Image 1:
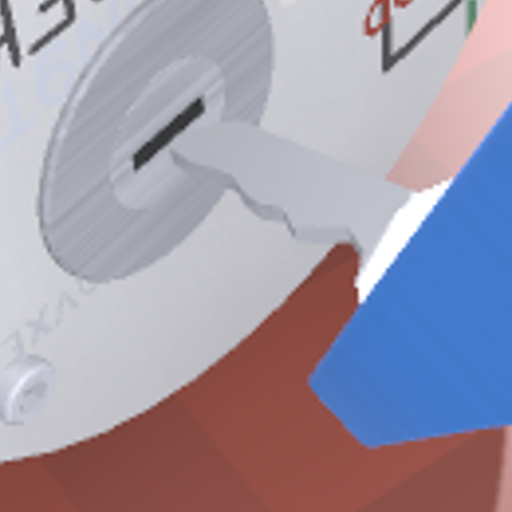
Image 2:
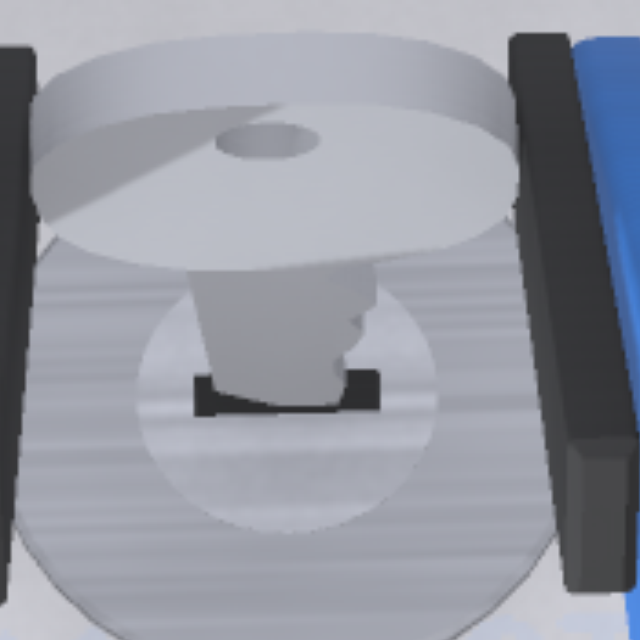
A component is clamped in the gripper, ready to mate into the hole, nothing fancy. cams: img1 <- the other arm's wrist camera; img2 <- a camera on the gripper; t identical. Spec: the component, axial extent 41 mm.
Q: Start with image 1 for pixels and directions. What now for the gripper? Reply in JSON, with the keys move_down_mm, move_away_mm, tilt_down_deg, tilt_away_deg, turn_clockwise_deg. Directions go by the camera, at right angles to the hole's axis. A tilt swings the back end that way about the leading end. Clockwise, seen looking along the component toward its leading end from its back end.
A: {"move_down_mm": -0.5, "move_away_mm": 1.3, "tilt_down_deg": 5, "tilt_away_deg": 5, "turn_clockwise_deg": 0}
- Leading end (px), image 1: [181, 146]
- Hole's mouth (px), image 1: [168, 132]
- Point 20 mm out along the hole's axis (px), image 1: [350, 237]
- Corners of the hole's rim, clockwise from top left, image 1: [131, 155], [201, 93], [204, 111], [134, 173]
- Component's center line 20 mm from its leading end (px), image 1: [368, 226]
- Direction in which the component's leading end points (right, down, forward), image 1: [-0.80, -0.30, 0.51]
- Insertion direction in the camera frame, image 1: [-0.80, -0.42, 0.44]
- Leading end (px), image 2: [309, 386]
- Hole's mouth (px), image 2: [286, 393]
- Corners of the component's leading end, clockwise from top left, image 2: [281, 369], [336, 367], [337, 404], [282, 406]
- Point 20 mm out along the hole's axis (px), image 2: [275, 206]
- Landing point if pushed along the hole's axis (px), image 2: [310, 408]
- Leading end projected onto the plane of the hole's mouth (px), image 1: [158, 133]
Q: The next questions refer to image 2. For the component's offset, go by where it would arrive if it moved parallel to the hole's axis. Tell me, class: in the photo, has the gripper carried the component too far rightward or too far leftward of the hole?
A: It has carried it too far rightward.
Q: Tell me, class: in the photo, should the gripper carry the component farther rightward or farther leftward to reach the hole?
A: It should carry it farther leftward.
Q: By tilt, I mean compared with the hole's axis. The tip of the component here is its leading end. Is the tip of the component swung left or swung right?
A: It's swung right.
